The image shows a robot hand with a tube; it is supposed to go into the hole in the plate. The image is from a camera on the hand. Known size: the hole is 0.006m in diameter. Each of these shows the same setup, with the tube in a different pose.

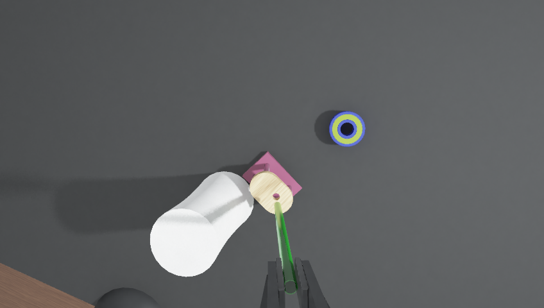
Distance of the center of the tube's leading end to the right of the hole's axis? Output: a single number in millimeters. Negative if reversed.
1.4
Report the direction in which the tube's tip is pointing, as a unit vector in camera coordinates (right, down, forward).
[-0.02, -0.06, 1.00]

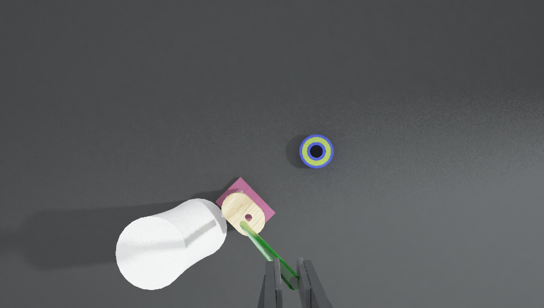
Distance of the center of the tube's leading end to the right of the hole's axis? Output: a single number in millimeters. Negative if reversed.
-3.1
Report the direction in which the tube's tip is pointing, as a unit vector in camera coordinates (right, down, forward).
[-0.20, 0.04, 0.98]

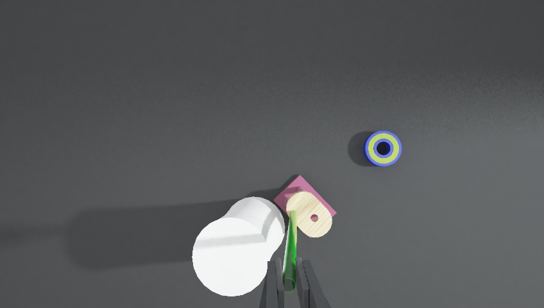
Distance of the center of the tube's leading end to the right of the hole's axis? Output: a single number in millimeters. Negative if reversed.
-15.8
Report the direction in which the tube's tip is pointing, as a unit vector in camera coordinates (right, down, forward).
[0.07, -0.01, 1.00]

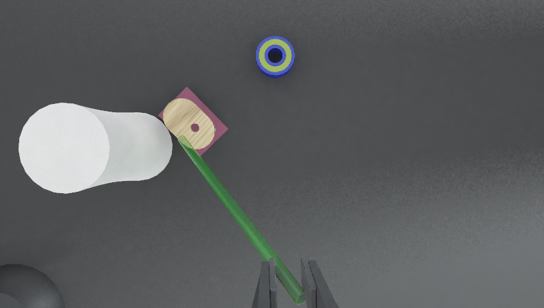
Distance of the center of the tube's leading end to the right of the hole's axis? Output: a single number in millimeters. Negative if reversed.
-8.6
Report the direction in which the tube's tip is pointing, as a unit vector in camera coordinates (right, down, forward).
[-0.47, -0.42, 0.78]

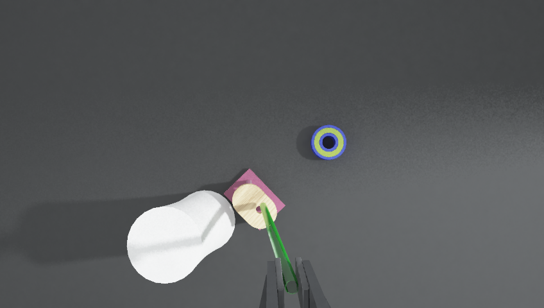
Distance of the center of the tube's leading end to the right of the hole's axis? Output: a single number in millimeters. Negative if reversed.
2.6
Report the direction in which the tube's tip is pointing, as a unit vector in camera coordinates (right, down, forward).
[-0.09, -0.06, 0.99]

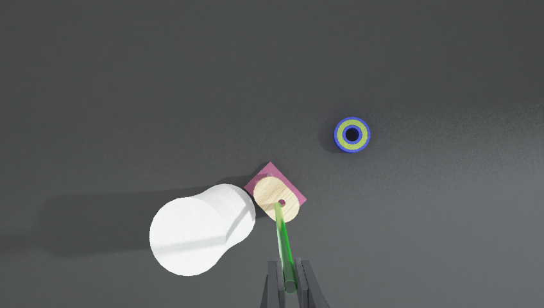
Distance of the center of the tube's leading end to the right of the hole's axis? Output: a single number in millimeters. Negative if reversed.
-2.9
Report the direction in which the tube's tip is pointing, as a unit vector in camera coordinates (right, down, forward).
[-0.01, -0.06, 1.00]

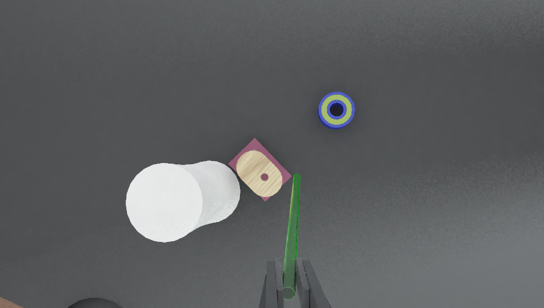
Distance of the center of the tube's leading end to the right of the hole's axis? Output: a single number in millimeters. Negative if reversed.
24.0
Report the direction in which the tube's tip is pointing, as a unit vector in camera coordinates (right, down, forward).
[0.08, -0.22, 0.97]
